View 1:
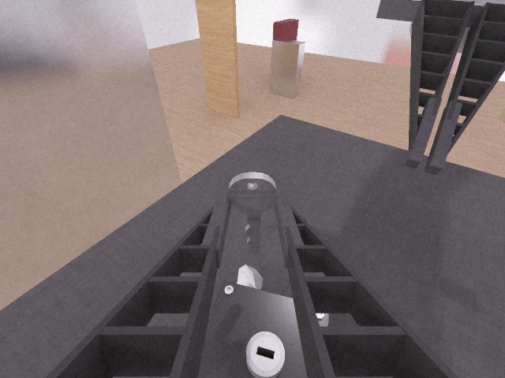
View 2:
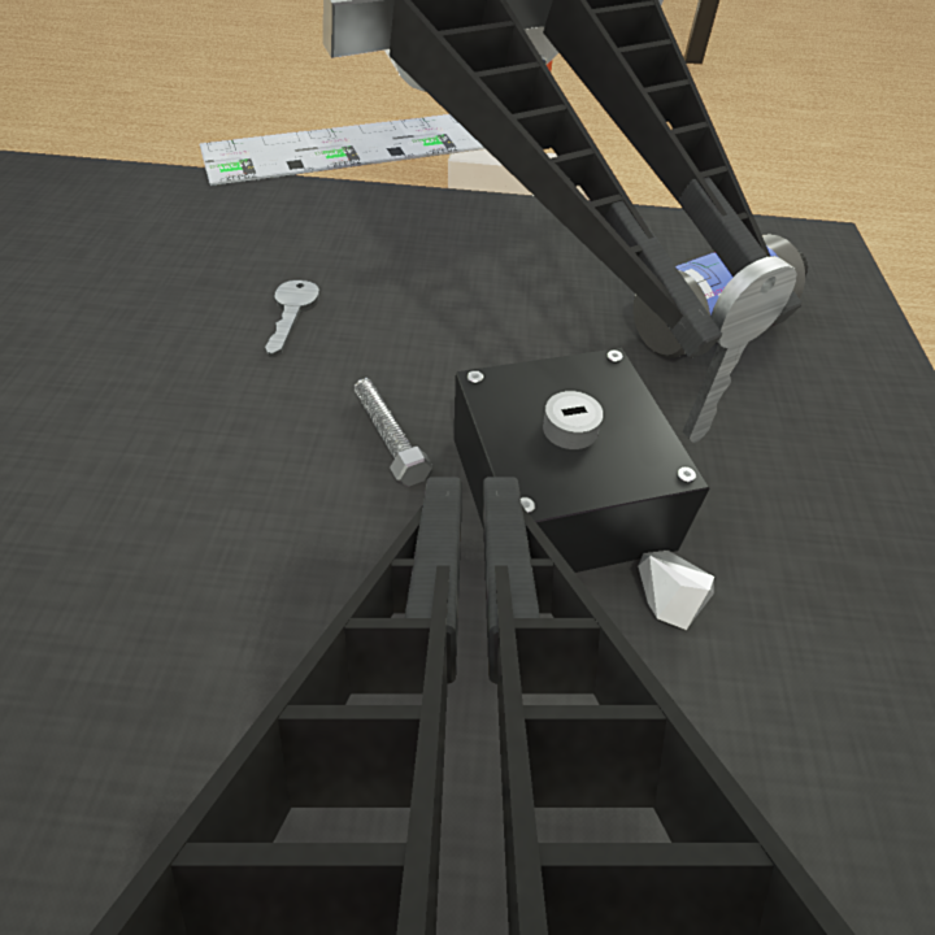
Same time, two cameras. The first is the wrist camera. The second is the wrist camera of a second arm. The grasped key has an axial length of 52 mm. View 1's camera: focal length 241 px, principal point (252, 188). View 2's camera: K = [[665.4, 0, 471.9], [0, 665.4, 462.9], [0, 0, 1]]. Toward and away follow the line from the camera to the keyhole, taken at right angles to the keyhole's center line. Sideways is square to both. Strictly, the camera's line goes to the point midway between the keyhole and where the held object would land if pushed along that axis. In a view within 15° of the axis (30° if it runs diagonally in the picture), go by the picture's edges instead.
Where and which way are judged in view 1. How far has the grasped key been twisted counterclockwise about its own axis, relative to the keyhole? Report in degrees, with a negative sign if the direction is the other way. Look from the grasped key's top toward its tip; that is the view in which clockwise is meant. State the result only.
14.9

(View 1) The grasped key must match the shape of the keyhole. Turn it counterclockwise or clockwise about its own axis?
Clockwise

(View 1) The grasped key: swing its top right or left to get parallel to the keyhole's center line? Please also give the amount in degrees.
0.0°

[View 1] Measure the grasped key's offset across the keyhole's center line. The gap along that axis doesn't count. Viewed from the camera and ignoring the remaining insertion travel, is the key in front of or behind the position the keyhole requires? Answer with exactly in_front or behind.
behind

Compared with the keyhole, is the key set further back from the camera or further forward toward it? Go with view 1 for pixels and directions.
Further back
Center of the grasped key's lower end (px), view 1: (252, 252)
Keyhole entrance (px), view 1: (265, 352)
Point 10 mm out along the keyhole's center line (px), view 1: (266, 345)
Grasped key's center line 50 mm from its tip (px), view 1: (252, 178)
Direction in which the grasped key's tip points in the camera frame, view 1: [0.00, 0.75, 0.66]
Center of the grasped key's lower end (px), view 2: (693, 438)
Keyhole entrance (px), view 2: (574, 411)
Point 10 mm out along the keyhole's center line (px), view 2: (579, 387)
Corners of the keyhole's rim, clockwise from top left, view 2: (560, 409), (584, 405), (588, 412), (564, 416)
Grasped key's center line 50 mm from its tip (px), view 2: (765, 271)
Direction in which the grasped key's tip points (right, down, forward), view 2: [-0.04, 0.65, 0.76]
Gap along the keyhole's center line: 21.9 mm
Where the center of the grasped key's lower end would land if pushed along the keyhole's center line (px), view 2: (670, 490)
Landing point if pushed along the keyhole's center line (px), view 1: (252, 274)
